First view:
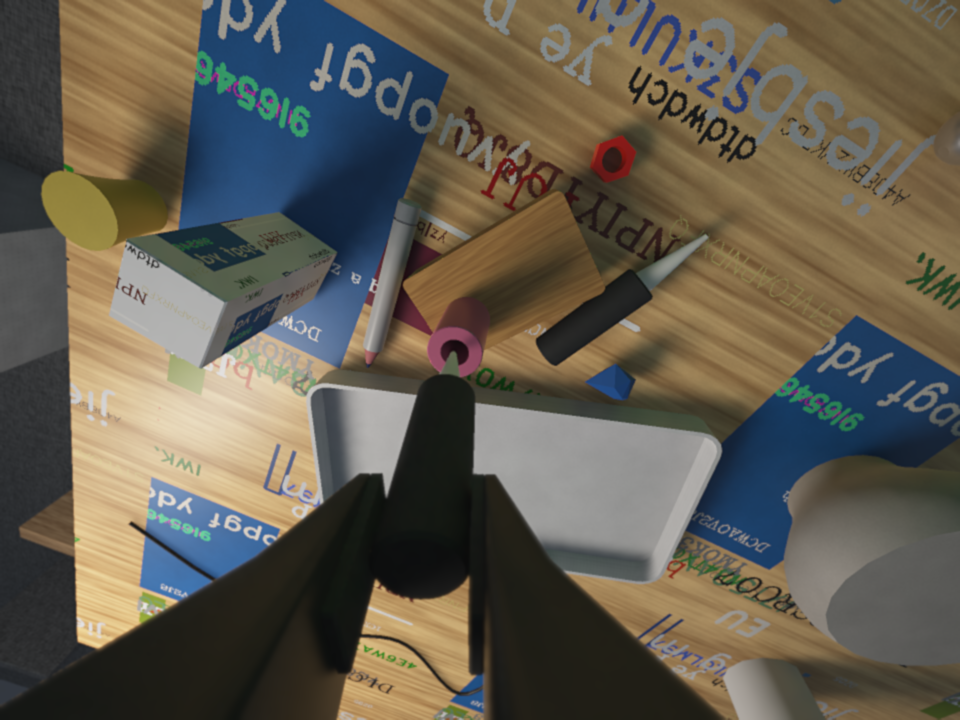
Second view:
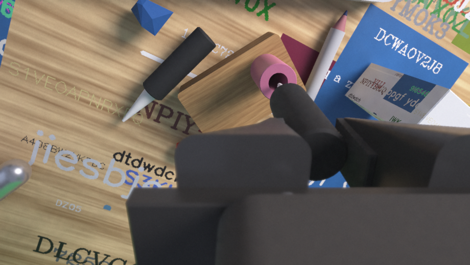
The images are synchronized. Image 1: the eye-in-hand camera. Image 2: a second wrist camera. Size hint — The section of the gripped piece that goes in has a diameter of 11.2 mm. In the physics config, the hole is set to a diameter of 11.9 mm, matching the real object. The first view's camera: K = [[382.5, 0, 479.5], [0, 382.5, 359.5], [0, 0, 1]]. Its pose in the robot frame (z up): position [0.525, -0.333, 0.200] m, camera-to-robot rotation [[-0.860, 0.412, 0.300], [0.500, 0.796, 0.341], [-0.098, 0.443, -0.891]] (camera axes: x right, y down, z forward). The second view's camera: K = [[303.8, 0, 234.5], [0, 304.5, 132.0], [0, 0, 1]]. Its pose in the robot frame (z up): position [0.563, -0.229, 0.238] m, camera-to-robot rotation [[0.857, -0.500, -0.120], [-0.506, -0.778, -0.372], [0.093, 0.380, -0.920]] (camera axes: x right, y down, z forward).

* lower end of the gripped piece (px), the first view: (453, 354)
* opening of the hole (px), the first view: (454, 352)
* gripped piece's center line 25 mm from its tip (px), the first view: (448, 385)
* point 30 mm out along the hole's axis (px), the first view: (440, 391)
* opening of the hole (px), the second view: (278, 82)
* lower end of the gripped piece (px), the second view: (279, 84)
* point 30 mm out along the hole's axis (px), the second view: (291, 96)
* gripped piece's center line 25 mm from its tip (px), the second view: (285, 96)
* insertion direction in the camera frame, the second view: [-0.09, -0.38, 0.92]
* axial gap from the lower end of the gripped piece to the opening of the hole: 2.7 mm
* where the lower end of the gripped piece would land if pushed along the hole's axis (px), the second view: (278, 83)
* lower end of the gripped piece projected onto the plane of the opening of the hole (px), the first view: (454, 351)

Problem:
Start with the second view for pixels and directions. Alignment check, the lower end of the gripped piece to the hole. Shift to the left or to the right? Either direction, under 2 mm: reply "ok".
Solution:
ok

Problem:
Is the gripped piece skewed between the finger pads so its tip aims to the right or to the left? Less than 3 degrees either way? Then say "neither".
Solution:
neither

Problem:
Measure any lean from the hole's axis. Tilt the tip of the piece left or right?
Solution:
Left
